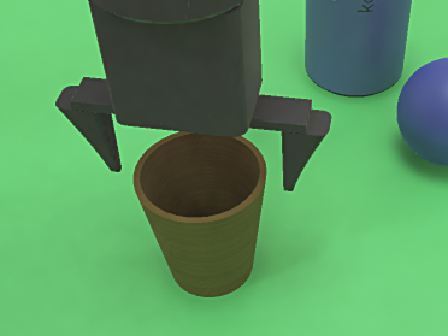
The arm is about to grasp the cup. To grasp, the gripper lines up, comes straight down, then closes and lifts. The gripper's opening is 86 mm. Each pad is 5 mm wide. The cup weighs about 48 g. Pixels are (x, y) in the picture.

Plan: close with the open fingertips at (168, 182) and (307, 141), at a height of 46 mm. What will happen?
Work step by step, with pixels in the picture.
Way in: a finger hits the cup at (160, 141).
Answer: A finger hits the cup on the way in.
